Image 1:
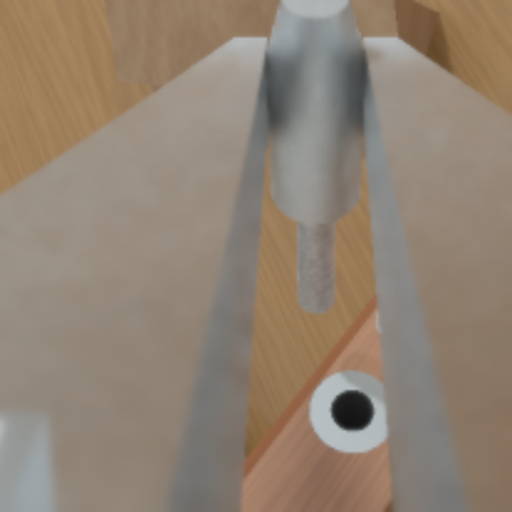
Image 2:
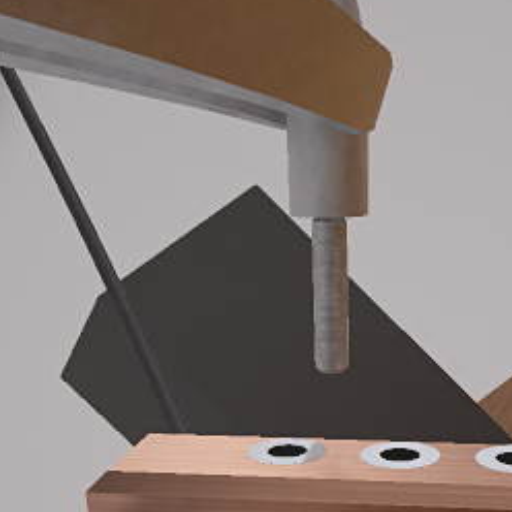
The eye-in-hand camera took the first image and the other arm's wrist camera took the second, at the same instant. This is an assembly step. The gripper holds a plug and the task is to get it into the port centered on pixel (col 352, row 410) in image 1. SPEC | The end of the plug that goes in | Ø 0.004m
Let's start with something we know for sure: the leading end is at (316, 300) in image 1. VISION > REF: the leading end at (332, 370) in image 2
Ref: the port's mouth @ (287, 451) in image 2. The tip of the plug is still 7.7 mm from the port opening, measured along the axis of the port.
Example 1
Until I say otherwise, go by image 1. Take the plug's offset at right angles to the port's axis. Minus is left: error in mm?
-4.0 mm
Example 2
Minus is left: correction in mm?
4.0 mm
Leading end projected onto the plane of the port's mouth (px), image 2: (333, 431)
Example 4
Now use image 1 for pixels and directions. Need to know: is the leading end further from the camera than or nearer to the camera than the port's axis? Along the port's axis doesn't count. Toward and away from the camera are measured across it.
Further
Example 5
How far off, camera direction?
7.8 mm too far from the camera.
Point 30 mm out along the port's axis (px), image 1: (358, 223)
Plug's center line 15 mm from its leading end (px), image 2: (329, 242)
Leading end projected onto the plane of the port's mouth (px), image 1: (316, 343)
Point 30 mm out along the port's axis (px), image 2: (276, 177)
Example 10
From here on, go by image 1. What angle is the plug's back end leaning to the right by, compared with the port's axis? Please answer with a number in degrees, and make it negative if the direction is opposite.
0
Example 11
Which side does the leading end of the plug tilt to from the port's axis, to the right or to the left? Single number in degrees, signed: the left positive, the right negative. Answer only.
0
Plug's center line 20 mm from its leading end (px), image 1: (315, 173)
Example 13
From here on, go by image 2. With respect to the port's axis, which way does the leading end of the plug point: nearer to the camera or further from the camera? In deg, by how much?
0°
